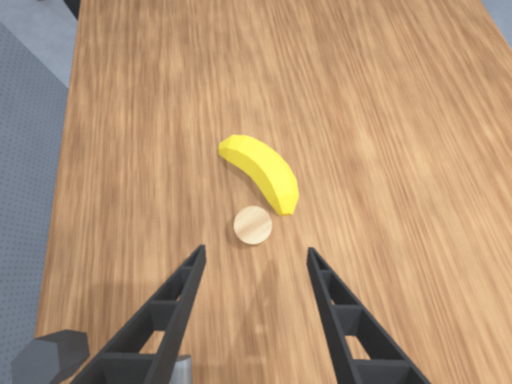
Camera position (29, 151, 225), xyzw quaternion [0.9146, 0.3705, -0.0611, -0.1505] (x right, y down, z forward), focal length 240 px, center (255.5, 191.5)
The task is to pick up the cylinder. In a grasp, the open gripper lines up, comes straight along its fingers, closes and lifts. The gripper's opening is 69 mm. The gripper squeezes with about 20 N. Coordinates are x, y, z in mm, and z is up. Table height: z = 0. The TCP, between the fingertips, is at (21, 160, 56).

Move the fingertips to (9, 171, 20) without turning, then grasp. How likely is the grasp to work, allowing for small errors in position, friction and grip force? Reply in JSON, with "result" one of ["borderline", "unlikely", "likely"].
{"result": "borderline"}

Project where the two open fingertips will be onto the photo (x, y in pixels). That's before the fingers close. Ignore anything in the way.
(214, 237) and (296, 239)

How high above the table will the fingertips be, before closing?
20 mm

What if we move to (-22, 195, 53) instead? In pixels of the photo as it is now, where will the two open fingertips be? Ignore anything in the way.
(202, 181) and (292, 183)

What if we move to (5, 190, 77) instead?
(217, 199) and (325, 201)

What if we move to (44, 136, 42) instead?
(205, 304) and (305, 307)

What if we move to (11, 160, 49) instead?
(199, 244) and (295, 246)
